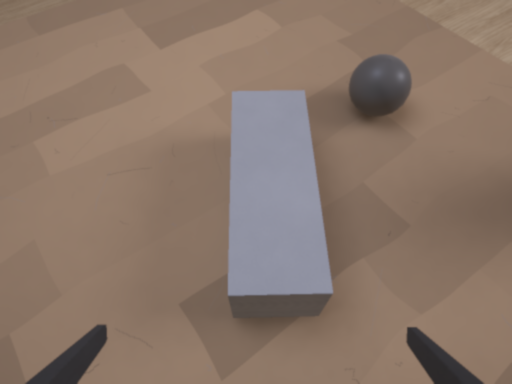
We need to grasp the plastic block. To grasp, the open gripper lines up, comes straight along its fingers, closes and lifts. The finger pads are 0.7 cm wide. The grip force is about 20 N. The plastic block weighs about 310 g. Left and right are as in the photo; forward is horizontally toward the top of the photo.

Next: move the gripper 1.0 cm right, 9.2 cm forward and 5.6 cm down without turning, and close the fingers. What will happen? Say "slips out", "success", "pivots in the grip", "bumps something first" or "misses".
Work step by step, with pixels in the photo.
Open fingertips: (188, 195) and (356, 195)
Their height above the table: 3.0 cm
Way in: clear.
The fingers overlap it by 2.5 cm from their tips.
Width at the pads: 5.1 cm
Once gripped, the pads press on it head-on.
Weight: about 310 g
Center of mass: (271, 194)
The pads can hold that.
Answer: success

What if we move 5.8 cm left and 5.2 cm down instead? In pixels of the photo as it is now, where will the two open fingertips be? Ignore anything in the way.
(24, 353) and (245, 355)

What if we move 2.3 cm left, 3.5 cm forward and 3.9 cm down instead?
(105, 274) and (317, 275)

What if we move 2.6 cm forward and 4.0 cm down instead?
(148, 292) and (364, 293)

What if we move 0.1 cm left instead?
(103, 332) and (403, 334)

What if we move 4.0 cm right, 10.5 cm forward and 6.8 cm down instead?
(237, 188) and (393, 188)
